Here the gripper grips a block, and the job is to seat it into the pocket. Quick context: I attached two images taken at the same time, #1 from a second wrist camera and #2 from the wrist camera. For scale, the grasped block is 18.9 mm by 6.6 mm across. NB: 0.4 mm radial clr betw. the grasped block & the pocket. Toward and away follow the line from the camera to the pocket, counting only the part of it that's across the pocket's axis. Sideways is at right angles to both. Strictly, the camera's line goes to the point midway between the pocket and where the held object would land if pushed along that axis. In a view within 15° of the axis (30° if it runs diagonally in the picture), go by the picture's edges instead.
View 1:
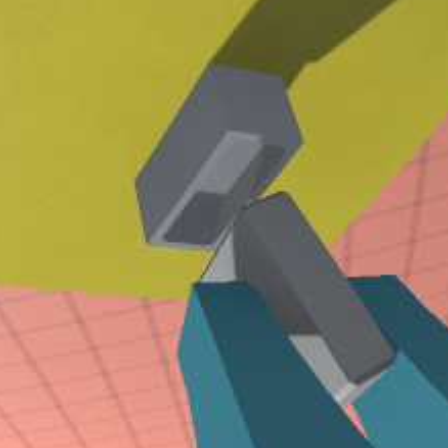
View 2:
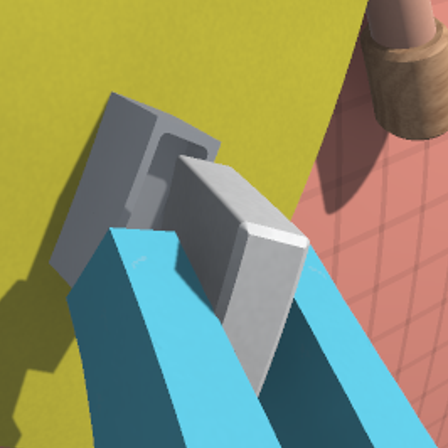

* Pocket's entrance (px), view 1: (221, 196)
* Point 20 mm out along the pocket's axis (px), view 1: (257, 350)
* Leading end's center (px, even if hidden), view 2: (184, 246)
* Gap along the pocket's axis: 6.3 mm

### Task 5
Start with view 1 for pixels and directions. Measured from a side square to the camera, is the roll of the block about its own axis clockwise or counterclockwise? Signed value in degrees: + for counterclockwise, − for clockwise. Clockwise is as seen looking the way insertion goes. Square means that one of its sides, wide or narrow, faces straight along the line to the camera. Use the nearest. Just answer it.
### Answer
-33

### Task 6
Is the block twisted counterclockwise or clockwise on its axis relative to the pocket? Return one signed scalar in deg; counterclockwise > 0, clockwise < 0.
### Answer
11

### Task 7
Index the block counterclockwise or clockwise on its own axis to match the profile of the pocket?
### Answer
Clockwise
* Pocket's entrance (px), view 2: (155, 222)

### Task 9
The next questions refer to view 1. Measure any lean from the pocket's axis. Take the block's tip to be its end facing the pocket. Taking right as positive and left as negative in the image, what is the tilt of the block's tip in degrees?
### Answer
-18°

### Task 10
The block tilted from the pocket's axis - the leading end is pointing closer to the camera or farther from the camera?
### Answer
Closer

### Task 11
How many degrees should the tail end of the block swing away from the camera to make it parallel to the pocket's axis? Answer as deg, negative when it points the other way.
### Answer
-12
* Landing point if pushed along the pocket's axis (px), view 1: (223, 197)
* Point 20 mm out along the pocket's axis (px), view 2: (262, 313)
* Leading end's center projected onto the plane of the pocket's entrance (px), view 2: (153, 221)
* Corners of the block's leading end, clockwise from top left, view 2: (179, 159), (226, 170), (185, 327), (141, 318)
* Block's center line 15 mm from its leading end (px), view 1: (304, 352)
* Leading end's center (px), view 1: (234, 242)
